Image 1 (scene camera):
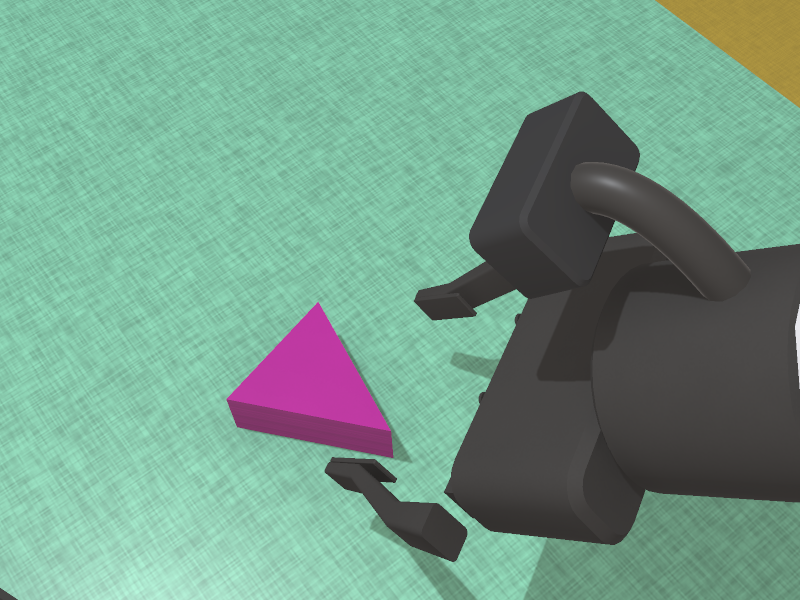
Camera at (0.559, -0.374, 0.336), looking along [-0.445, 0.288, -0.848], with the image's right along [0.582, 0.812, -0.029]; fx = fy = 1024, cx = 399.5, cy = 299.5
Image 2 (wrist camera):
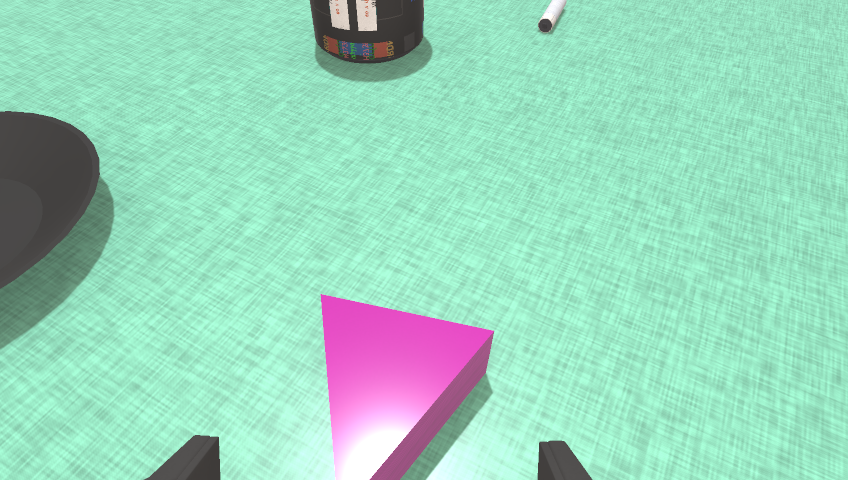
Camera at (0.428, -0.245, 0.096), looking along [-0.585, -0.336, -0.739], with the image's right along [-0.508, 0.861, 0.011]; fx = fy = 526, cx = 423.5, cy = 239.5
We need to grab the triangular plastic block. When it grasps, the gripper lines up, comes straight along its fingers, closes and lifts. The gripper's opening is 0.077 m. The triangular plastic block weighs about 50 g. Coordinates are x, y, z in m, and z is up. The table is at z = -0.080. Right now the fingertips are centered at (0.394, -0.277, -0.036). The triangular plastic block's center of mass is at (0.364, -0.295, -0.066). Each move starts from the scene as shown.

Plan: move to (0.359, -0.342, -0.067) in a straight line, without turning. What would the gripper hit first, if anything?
The triangular plastic block

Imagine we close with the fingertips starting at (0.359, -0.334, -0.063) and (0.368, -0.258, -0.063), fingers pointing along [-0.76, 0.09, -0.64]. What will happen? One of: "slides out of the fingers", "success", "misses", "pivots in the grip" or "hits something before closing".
success

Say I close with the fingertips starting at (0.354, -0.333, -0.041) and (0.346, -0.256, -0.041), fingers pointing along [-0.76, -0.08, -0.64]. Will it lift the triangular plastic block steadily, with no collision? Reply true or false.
false

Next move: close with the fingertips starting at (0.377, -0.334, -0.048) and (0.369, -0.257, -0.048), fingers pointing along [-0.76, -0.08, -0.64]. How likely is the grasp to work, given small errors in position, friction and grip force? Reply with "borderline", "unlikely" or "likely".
unlikely

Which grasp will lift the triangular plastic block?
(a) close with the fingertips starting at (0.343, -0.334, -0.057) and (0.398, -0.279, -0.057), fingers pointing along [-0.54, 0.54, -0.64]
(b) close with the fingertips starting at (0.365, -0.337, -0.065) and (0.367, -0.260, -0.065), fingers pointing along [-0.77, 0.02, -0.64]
(b)

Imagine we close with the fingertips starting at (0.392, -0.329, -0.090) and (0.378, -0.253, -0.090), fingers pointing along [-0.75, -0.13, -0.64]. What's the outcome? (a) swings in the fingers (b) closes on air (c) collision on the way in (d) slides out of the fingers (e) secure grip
c

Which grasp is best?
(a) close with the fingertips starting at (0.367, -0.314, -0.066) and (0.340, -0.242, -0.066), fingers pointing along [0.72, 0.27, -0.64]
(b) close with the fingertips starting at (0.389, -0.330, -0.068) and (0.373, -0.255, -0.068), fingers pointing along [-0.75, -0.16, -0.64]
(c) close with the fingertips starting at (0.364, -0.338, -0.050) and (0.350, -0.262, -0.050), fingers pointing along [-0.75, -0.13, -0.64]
(b)

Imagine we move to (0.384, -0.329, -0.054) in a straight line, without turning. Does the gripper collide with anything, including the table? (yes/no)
yes

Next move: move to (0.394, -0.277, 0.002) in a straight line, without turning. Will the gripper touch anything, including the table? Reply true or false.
false
